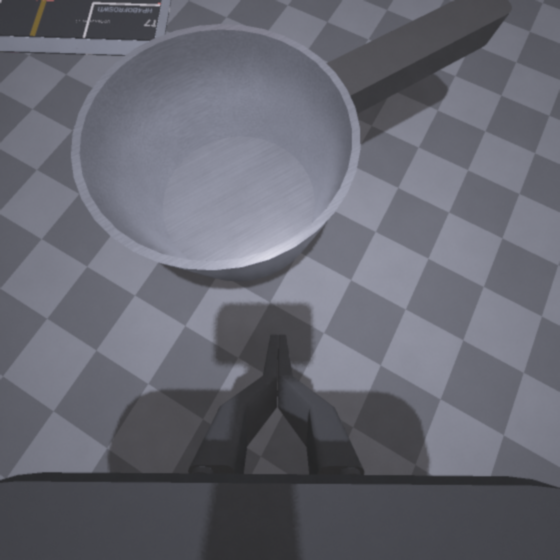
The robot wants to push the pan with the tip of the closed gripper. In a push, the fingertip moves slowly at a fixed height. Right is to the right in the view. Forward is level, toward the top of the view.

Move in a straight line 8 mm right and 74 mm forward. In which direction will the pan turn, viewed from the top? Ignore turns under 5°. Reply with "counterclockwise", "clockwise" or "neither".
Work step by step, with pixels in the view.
The push goes from [278, 349] to [290, 224].
In the view, it goes mostly up.
The center of mass is at [245, 176]. Projected to the push's height, it's at [247, 189].
The push's line passes right of the center of mass.
Pushing up, right of the center of mass, turns it counterclockwise.
Answer: counterclockwise

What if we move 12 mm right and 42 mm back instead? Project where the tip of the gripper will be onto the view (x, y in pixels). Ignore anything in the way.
[301, 434]
